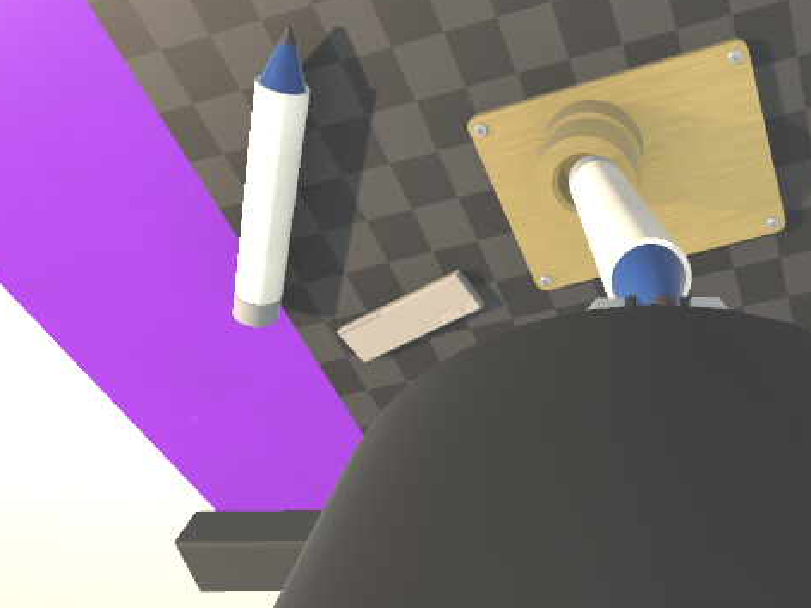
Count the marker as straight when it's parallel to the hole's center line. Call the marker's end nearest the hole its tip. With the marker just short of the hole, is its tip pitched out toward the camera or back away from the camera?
Back away from the camera
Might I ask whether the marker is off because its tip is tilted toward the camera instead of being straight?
No
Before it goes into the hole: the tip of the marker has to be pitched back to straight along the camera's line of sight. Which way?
Toward the lens
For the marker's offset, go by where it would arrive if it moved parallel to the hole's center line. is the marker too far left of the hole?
no
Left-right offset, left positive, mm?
-3 mm
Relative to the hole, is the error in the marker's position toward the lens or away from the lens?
Toward the lens
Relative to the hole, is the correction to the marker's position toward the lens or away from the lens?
Away from the lens
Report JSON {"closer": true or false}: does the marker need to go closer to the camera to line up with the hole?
{"closer": false}
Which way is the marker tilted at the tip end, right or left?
Left
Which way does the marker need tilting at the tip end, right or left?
Right
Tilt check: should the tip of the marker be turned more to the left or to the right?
right
